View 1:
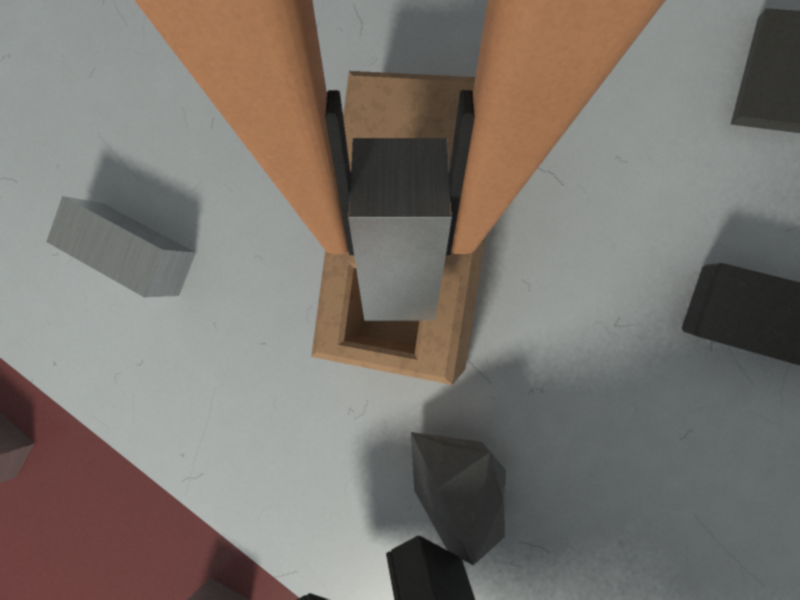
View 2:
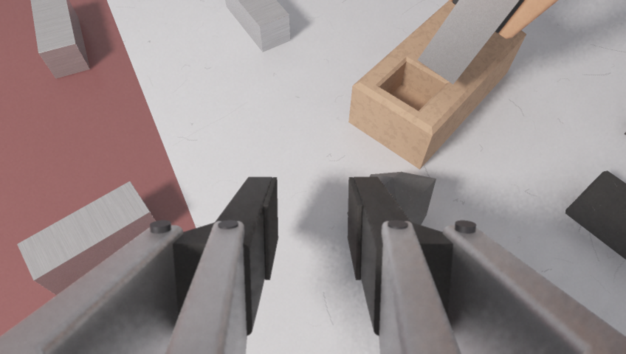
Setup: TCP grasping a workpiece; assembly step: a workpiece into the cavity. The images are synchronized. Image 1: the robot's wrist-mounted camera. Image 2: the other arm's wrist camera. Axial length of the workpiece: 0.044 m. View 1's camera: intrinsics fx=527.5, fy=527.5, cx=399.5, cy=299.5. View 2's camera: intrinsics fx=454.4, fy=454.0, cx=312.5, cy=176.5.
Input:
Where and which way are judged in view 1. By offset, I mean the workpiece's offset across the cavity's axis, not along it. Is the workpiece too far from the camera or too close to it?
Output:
Too close to the camera, by 7.7 mm.
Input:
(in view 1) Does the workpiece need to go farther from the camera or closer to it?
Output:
Farther from the camera, by 7.7 mm.
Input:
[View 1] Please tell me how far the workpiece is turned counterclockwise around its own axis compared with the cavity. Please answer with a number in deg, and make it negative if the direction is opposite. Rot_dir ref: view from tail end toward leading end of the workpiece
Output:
12.0
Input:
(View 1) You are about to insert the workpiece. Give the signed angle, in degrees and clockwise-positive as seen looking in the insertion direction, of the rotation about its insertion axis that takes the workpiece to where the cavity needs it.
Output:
+12.0°
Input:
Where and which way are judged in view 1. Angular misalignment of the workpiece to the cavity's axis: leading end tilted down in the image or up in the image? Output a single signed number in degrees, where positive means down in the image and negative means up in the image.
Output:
25.0
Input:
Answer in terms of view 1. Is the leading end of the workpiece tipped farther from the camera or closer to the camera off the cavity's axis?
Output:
farther
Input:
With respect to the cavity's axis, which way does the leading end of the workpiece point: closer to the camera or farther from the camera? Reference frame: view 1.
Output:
farther
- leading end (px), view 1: (399, 288)
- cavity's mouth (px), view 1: (382, 310)
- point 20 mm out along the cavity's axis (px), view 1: (357, 315)
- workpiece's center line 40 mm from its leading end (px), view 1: (399, 189)
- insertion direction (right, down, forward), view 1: [0.26, -0.03, 0.97]
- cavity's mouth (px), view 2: (412, 83)
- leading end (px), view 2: (438, 66)
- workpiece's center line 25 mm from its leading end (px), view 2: (478, 12)
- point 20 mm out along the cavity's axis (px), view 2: (422, 46)
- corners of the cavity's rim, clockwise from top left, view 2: (379, 84), (407, 59), (446, 81), (419, 109)
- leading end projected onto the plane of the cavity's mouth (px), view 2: (434, 81)
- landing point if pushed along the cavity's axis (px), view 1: (408, 288)
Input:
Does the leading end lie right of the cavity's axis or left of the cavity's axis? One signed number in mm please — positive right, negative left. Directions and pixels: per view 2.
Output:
8.2
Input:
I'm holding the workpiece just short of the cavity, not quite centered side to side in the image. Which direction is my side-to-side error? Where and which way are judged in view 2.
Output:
Rightward.
